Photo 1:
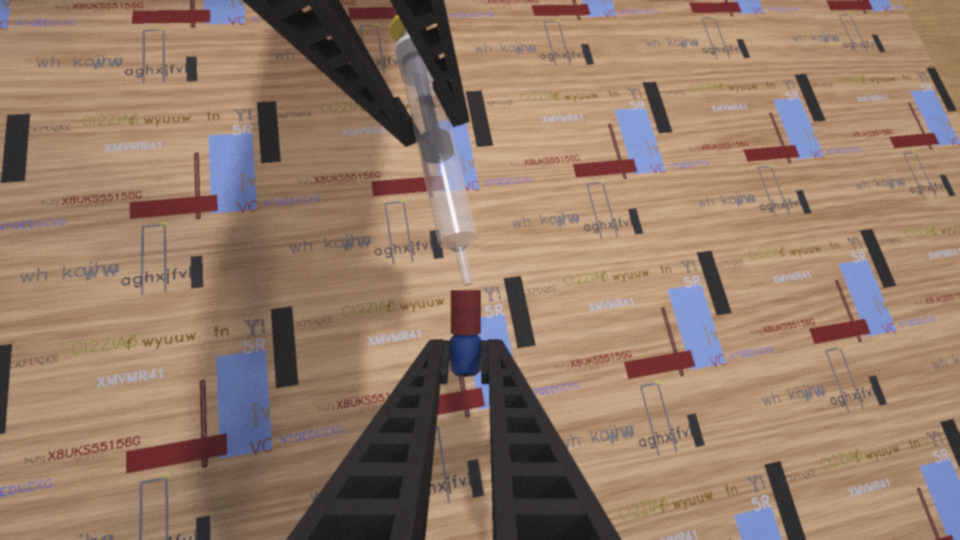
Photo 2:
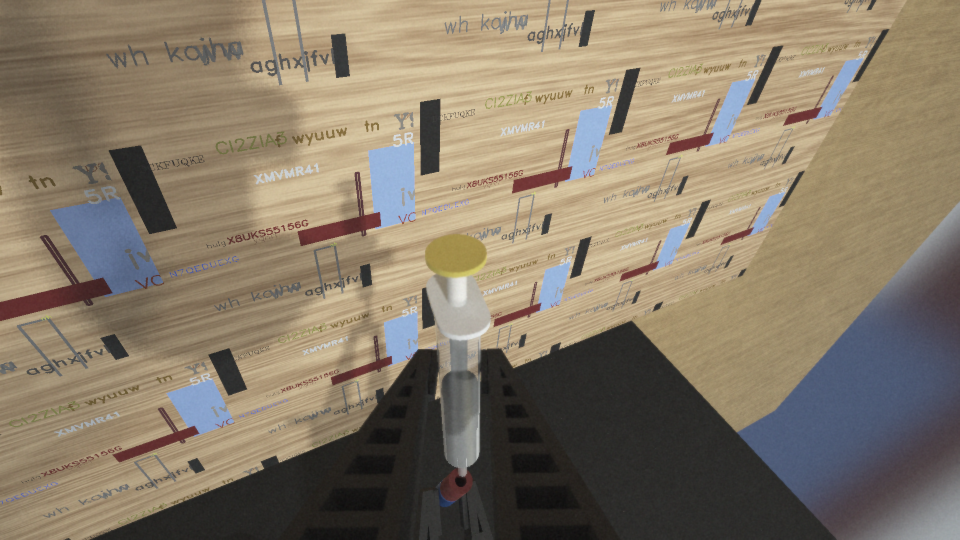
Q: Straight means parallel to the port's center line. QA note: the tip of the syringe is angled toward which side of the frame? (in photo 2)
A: Right
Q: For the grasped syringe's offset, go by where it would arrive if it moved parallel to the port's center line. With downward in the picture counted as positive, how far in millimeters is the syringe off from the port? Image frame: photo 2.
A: -2.2 mm
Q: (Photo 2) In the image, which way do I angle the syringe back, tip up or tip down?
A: Tip up
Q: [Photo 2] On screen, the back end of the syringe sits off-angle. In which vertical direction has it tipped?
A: Up
